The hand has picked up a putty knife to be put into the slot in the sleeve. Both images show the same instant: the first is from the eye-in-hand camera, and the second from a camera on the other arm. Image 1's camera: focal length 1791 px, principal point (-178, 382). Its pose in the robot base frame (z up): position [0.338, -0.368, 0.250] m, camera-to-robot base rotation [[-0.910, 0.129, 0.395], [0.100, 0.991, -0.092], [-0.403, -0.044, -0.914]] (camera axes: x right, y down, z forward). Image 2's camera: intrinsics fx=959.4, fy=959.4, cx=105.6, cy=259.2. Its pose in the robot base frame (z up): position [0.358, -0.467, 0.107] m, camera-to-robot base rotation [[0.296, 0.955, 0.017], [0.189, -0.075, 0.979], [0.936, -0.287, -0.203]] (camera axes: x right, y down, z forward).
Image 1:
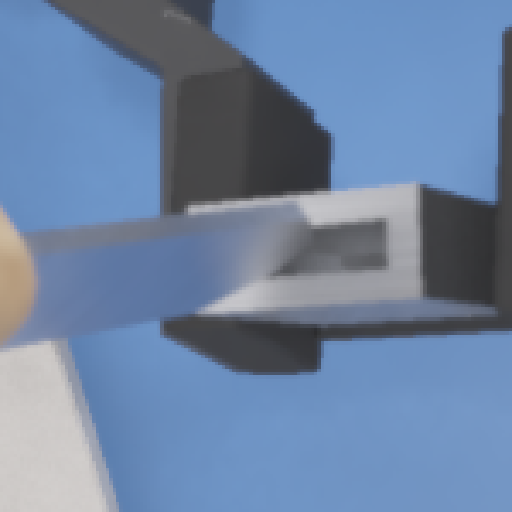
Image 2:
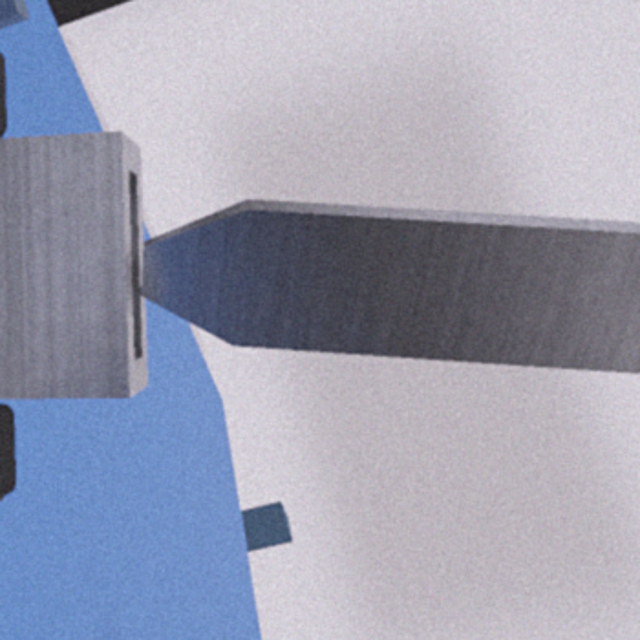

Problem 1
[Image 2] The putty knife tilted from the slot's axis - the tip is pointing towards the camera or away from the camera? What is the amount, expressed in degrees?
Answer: 7.8° towards

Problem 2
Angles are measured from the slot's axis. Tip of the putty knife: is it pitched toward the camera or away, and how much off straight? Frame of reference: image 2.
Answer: Toward, 7.8°

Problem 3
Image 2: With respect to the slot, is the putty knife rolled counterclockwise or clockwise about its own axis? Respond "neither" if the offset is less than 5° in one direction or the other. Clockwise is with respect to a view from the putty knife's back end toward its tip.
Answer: Counterclockwise

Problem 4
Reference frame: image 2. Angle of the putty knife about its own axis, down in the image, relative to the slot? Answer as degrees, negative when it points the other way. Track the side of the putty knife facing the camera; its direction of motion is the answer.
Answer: 31.9

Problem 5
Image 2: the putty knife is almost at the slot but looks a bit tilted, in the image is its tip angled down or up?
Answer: its tip is angled up.

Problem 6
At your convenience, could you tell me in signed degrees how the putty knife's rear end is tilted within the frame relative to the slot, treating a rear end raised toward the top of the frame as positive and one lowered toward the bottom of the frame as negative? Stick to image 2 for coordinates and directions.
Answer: -5.5°

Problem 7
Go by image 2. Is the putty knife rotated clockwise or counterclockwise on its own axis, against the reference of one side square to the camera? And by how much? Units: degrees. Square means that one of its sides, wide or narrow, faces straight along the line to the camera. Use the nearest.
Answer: 31.3° counterclockwise

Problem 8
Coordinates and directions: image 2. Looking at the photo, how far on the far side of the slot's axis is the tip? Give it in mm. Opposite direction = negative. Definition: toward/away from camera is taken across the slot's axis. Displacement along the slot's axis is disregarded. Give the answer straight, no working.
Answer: 0
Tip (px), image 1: (293, 250)
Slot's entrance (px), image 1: (299, 251)
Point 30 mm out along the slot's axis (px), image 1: (128, 223)
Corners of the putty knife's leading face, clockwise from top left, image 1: (270, 262), (310, 229), (316, 238), (276, 271)
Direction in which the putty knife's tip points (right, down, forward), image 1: [0.68, -0.13, 0.72]
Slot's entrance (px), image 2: (135, 265)
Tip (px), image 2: (142, 268)
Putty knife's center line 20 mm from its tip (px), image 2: (388, 284)
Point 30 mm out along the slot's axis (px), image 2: (523, 252)
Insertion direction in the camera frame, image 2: [-0.98, 0.03, 0.19]
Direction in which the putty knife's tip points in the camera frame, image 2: [-1.00, -0.06, 0.06]
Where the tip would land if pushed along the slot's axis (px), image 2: (135, 269)
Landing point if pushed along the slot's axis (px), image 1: (295, 251)

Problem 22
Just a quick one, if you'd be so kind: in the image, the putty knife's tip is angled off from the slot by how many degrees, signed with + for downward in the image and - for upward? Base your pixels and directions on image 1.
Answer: -8.9°

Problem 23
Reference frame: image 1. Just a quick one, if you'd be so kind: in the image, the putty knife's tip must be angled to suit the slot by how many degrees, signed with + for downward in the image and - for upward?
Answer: +8.9°
